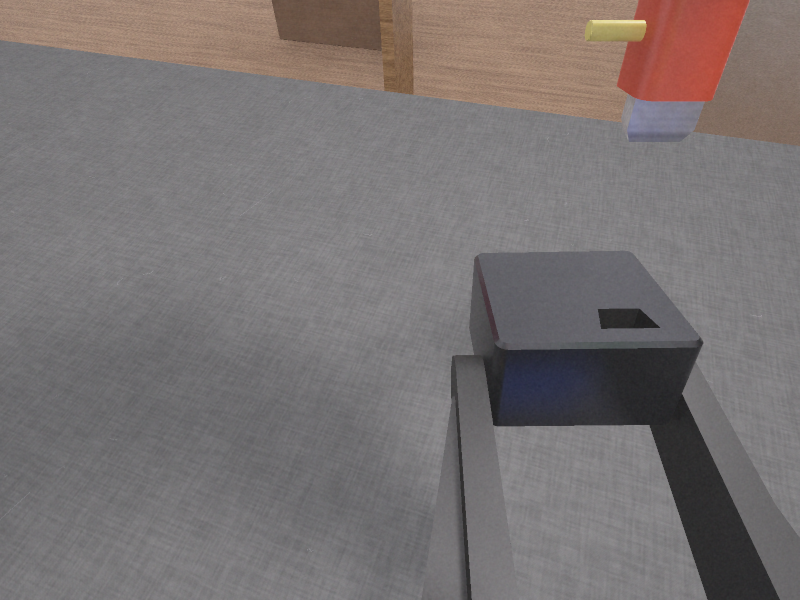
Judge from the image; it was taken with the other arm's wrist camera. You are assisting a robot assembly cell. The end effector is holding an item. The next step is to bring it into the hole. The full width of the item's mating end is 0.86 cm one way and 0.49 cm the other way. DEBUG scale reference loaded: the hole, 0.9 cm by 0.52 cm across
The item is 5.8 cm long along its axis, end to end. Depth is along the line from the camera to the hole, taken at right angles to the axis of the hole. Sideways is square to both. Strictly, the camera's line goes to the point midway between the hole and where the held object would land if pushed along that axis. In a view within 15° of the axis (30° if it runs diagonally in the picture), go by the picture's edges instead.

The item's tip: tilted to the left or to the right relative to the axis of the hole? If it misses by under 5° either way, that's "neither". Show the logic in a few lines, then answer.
Tip at (648, 137)
10 mm back along its center line: (674, 53)
If it were straight, that would be at (670, 53)
The difference has a component of 4.3 px to the right
At about 9.2 px/mm, that's 4.3 / 9.2 = 0.5 mm
Its back end leans asin(0.5 / 10) = 3° that way, so its tip points to the left
So: neither
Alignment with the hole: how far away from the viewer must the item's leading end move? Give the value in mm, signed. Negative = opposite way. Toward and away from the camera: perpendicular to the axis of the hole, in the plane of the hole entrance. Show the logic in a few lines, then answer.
Tip at (648, 137), hole at (624, 318)
Gap along the axis ≈ 26.8 mm
Pushed straight in, it lands at (604, 303)
Its miss has a component of 9.9 px away from the viewer
Scale that way ≈ 3.4 px/mm
Offset = 9.9 / 3.4 = 2.9 mm
So: -2.9
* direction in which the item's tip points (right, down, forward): [-0.01, 0.80, 0.60]
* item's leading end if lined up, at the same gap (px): (675, 146)
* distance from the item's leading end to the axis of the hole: 4.5 mm
